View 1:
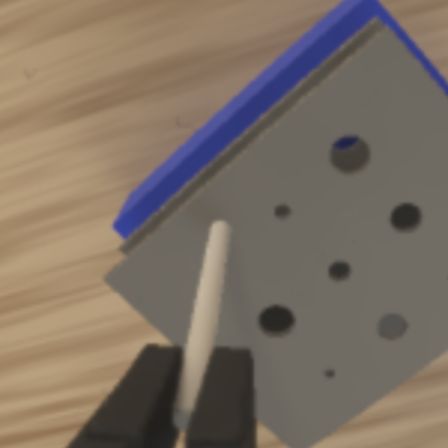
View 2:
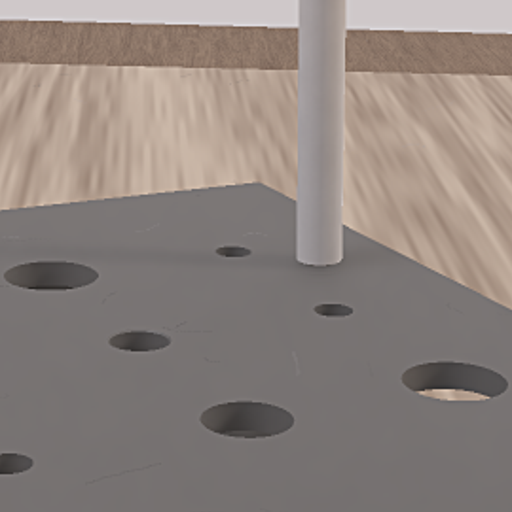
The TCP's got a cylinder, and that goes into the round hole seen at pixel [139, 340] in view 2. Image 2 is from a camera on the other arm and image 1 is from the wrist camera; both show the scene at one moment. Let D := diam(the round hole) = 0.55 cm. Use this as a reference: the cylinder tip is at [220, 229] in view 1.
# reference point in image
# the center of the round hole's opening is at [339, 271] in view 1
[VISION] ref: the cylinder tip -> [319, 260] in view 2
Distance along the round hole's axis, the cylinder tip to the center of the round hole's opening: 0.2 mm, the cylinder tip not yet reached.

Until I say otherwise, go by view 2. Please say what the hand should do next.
Shift the cylinder 17.1 mm to the left and 24.8 mm toward the viewer. Then slide it straight in.
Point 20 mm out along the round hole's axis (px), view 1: [346, 311]
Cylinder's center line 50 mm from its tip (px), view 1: [200, 345]
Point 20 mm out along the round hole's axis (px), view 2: [141, 123]
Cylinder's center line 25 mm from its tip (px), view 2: [322, 20]
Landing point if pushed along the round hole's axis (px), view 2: [319, 262]
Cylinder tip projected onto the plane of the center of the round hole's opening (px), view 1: [220, 229]

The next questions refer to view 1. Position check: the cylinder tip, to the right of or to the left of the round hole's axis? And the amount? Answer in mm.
Left, 28.1 mm

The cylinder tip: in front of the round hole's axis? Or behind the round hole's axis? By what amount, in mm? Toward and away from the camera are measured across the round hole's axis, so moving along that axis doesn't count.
In front, 10.9 mm
